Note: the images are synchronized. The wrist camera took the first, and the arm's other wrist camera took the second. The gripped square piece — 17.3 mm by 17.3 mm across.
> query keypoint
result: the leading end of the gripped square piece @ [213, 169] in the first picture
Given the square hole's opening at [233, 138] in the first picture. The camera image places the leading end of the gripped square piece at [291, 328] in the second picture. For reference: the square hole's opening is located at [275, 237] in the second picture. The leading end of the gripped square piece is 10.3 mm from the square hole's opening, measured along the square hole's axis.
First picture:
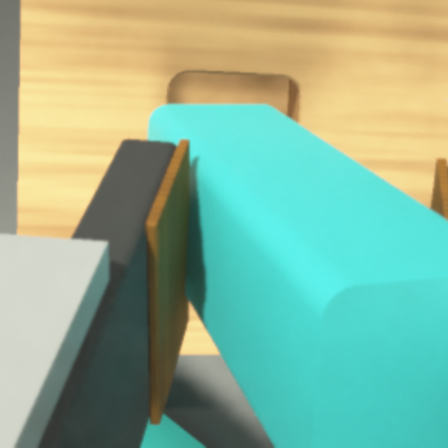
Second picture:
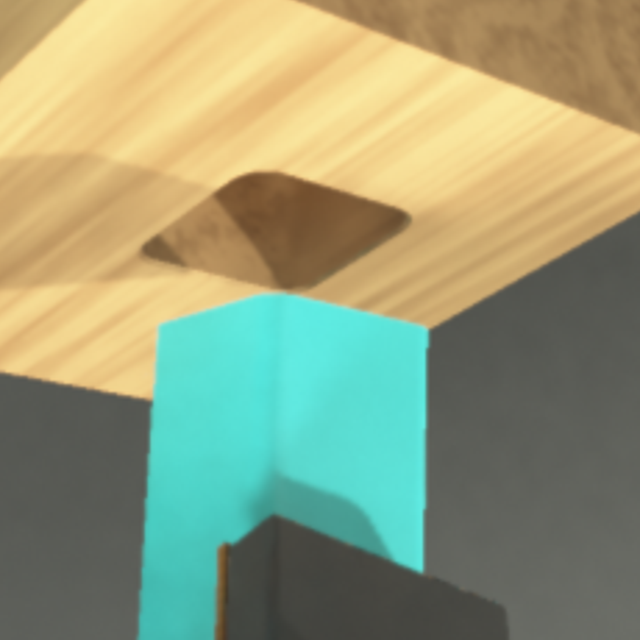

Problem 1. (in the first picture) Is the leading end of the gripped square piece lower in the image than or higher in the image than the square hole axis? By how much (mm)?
1.5 mm lower
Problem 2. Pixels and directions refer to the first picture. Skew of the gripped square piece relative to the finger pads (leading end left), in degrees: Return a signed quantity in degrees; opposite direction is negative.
+23
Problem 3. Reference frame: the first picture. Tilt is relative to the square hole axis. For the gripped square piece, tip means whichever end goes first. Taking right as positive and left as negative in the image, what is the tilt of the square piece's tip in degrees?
-13°
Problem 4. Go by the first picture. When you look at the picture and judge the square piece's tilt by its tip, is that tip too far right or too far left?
The tip is too far left.
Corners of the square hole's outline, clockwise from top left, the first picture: [170, 71], [301, 77], [293, 202], [164, 199]
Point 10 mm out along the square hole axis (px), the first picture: [237, 157]
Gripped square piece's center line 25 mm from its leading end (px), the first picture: [273, 232]
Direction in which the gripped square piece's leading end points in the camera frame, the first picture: [-0.37, -0.17, 0.91]
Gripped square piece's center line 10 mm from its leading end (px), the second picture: [286, 447]
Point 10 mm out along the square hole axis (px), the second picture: [285, 341]
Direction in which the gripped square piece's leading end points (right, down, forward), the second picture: [0.02, -0.96, 0.27]
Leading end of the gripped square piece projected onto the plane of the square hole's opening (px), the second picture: [280, 218]
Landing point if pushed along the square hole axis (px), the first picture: [211, 149]
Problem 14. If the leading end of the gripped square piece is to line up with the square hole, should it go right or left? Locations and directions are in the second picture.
Left
